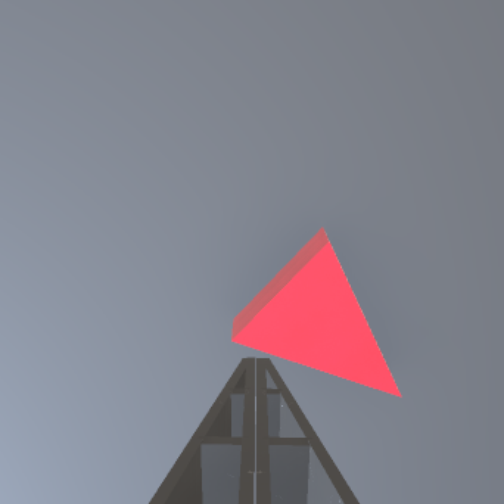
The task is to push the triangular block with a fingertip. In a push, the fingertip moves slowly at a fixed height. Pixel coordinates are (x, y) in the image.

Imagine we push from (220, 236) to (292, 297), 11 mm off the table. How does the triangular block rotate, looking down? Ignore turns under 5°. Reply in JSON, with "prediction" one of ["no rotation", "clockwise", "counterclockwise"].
{"prediction": "no rotation"}
